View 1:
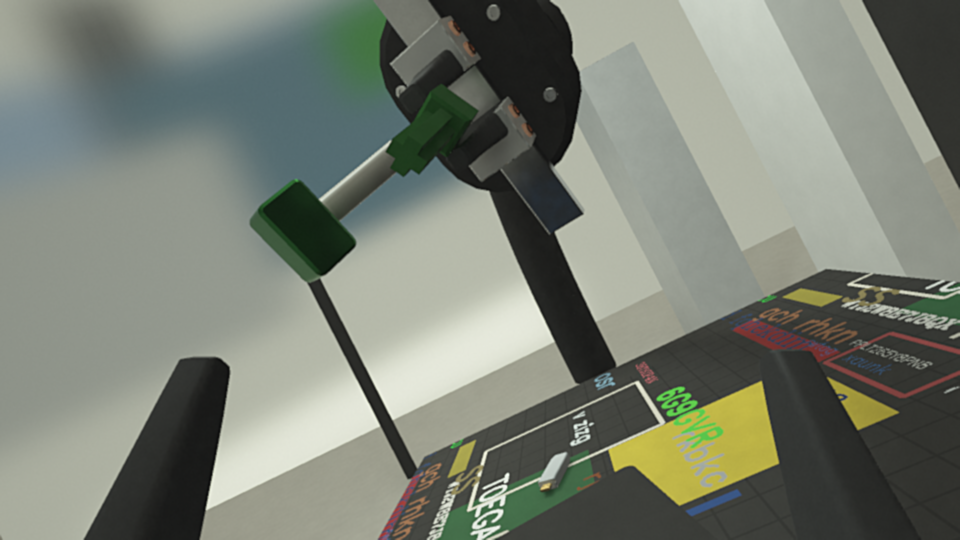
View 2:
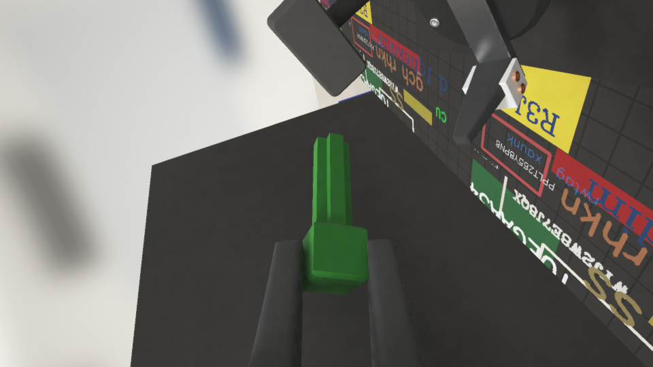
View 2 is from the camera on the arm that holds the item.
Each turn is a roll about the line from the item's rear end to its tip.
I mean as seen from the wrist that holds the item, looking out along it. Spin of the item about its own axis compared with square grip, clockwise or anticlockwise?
clockwise
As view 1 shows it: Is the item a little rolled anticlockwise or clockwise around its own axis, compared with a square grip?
anticlockwise
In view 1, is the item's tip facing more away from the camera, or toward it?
toward
